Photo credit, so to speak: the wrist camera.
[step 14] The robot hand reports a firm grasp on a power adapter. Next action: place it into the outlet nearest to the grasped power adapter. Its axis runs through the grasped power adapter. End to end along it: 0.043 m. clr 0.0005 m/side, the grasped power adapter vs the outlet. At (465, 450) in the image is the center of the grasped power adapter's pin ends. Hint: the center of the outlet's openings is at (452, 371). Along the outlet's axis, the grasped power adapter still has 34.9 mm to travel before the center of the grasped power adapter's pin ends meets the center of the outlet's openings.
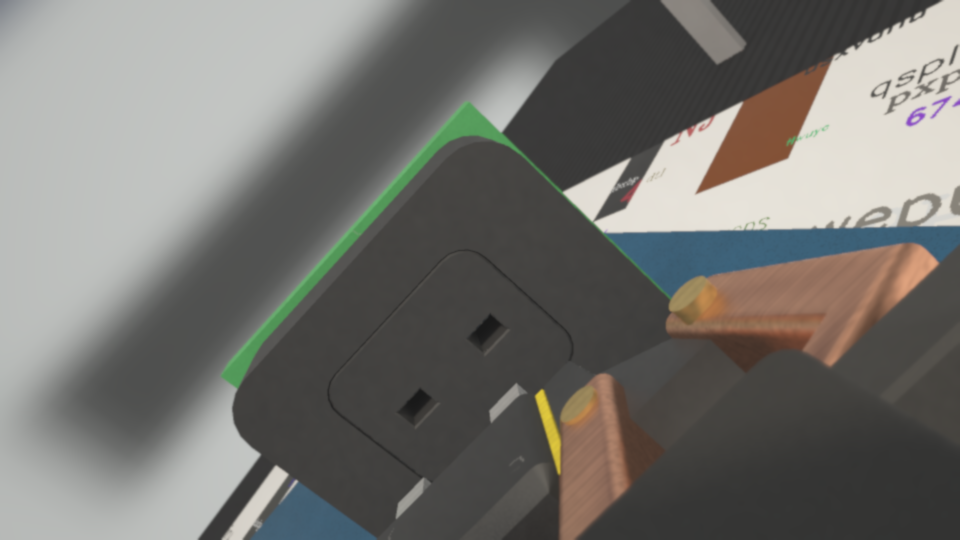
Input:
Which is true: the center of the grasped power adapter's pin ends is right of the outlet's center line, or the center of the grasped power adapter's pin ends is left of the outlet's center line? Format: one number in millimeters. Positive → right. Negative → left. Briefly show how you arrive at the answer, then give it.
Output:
Tip at (465, 450), outlet at (452, 371)
Gap along the axis ≈ 34.9 mm
Pushed straight in, it lands at (447, 370)
Its miss has a component of 4.4 px left
Scale that way ≈ 4.71 px/mm
Offset = 4.4 / 4.71 = 0.9 mm
So: -0.9
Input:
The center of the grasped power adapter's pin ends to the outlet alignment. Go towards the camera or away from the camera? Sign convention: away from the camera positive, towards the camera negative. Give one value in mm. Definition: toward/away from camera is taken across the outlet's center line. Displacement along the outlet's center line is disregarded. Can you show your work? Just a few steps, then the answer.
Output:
Tip at (465, 450), outlet at (452, 371)
Gap along the axis ≈ 34.9 mm
Pushed straight in, it lands at (447, 370)
Its miss has a component of 2.8 px towards the camera
Scale that way ≈ 4.37 px/mm
Offset = 2.8 / 4.37 = 0.6 mm
So: +0.6
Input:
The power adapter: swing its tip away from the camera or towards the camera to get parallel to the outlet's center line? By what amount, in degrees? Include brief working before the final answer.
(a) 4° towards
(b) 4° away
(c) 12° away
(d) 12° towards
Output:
If it were straight, the power adapter would be seen about 29° from end-on
It's seen about 25° from end-on
Its tail end leans 29 - 25 = 4° towards the camera, so its tip points away from the camera
So: a
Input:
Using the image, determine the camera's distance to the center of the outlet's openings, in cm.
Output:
14.9 cm
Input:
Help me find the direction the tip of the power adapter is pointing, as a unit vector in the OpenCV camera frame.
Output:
[-0.02, -0.18, 0.98]
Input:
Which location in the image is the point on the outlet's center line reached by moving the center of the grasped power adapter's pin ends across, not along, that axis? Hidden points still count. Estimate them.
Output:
(471, 452)
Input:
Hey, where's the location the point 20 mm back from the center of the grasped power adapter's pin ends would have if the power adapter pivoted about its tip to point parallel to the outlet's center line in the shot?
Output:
(481, 522)
